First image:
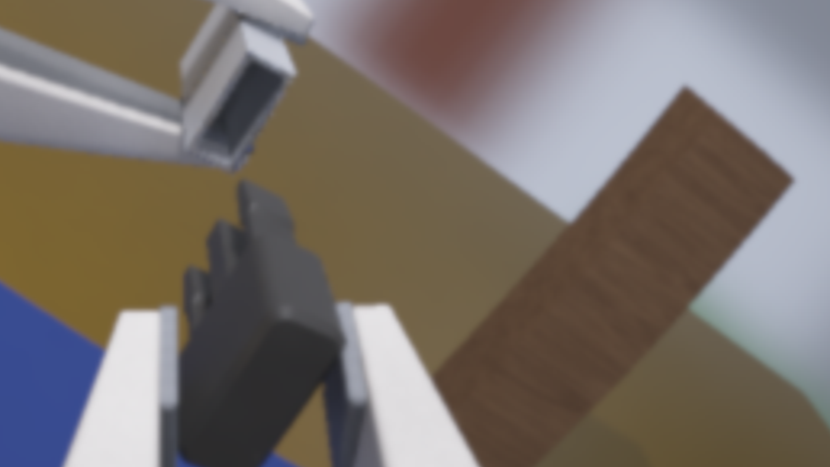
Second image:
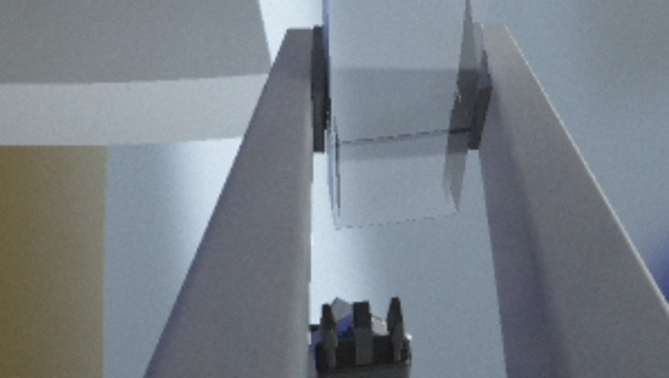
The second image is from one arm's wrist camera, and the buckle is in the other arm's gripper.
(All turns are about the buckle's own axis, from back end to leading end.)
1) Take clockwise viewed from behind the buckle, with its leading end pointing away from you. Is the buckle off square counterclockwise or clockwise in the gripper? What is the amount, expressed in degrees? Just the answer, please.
28.6° clockwise
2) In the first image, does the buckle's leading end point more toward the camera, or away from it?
Away
